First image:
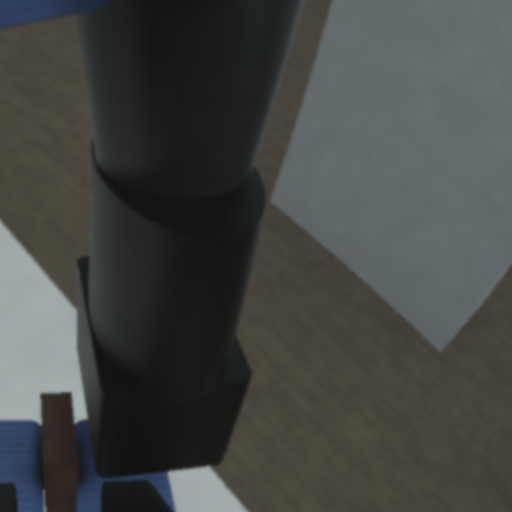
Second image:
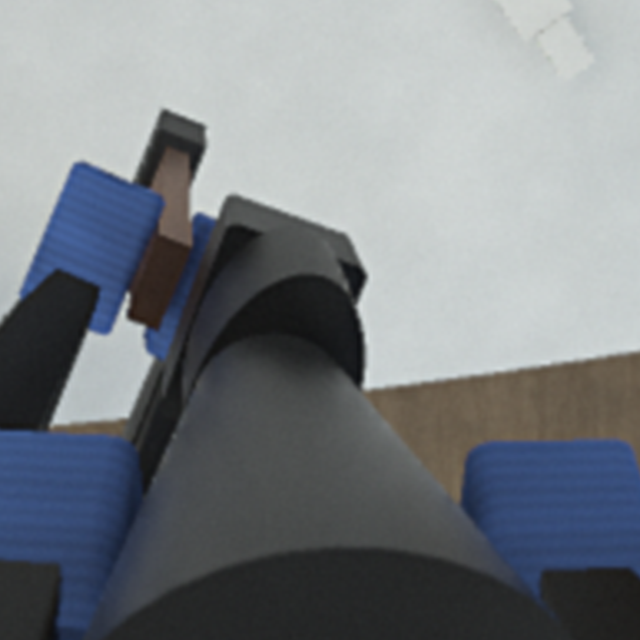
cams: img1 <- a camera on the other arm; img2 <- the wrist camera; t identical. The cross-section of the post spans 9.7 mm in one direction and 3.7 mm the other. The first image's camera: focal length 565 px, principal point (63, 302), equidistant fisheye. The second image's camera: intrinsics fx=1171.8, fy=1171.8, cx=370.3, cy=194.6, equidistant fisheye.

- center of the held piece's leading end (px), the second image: (256, 301)
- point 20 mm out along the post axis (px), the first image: (56, 279)
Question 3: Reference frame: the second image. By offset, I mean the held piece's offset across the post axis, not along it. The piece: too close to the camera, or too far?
Too far
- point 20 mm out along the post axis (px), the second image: (154, 343)
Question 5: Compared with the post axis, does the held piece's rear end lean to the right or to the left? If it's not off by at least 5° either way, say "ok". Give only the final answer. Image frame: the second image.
ok
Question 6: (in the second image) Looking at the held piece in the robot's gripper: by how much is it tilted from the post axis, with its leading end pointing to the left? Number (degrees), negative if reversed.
-1
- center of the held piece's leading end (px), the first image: (145, 401)
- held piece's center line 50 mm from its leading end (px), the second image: (288, 531)
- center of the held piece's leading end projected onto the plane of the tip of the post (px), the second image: (256, 299)
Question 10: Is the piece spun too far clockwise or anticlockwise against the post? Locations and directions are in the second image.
anticlockwise
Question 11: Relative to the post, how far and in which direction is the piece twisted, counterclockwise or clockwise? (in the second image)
It's twisted 2° counterclockwise.
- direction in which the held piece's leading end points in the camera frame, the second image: [-0.13, -0.20, 0.97]
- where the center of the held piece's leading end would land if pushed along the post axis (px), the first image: (144, 406)
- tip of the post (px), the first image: (58, 424)
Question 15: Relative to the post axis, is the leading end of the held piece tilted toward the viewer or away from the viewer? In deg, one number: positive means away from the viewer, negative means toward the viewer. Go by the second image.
-1
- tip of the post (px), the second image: (158, 283)
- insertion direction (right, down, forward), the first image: [0.00, 0.78, 0.63]
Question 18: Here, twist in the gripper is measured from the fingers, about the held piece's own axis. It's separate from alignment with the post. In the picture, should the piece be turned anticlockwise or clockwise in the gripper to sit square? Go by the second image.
anticlockwise
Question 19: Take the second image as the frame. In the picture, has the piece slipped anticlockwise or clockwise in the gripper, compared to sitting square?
clockwise
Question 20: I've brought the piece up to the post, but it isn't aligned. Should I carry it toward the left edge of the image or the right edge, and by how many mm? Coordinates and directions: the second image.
The left edge, 10 mm
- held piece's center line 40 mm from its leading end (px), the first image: (183, 35)
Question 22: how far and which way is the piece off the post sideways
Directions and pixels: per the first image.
10 mm right
